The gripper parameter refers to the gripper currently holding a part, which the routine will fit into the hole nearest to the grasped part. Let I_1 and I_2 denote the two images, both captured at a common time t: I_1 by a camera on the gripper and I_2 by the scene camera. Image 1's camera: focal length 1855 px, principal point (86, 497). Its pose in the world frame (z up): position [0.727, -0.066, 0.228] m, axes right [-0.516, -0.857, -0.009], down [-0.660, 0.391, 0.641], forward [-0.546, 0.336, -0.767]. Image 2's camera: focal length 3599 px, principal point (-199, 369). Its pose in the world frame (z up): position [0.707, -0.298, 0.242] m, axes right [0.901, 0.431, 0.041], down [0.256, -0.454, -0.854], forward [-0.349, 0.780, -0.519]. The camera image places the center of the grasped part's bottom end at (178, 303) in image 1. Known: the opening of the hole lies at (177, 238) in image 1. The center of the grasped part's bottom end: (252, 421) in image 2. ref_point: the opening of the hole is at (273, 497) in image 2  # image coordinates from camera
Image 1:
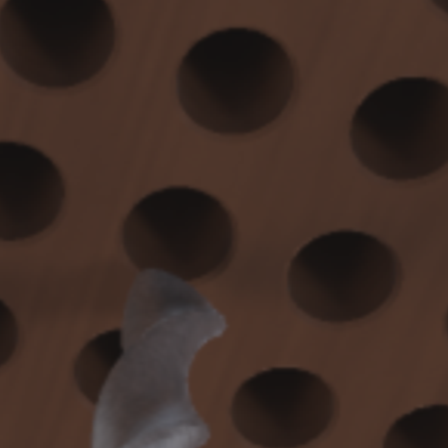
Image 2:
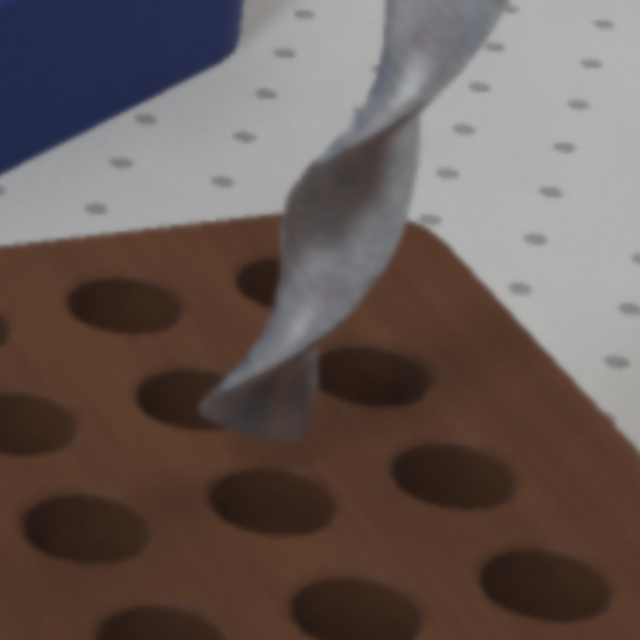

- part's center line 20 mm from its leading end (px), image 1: (162, 376)
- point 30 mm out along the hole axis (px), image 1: (186, 405)
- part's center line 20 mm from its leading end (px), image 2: (324, 259)
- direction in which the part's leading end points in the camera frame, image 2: [-0.26, 0.75, 0.61]
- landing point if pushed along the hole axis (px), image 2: (245, 477)
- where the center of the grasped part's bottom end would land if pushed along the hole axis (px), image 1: (176, 270)
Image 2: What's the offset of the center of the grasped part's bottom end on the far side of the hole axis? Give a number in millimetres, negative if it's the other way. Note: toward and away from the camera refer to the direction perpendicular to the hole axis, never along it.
3
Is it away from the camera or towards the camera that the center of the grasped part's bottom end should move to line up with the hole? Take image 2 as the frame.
towards
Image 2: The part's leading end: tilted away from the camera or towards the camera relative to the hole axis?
away
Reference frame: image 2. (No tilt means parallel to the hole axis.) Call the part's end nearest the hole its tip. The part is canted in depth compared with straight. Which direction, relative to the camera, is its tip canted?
Away from the camera
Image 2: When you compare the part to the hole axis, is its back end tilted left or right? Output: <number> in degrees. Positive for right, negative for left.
14
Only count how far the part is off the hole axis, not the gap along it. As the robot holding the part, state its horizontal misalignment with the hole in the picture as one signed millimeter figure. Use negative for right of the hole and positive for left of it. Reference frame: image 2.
+3 mm
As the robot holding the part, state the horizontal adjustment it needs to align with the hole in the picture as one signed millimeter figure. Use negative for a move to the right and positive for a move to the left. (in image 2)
-3 mm
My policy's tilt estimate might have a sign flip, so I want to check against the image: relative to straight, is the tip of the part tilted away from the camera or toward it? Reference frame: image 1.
The tip is tilted away from the camera.
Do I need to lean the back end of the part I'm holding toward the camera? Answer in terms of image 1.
No.
